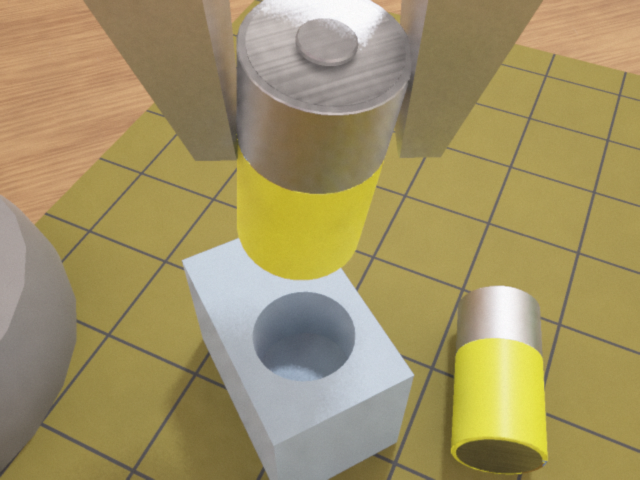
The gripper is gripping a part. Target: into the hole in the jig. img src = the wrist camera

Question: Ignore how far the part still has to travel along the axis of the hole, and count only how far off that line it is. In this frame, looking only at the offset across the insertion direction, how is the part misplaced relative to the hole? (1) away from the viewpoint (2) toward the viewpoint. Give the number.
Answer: 1

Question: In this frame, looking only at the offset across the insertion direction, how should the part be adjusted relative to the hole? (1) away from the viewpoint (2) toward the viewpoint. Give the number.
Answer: 2

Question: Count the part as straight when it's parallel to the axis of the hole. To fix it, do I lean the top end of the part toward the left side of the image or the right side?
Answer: Left side

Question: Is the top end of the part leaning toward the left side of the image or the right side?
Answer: Right side

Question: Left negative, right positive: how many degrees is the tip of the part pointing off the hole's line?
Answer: -6°

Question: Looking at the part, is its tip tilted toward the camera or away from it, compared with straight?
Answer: away

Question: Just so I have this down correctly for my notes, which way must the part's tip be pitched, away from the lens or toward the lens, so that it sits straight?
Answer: Toward
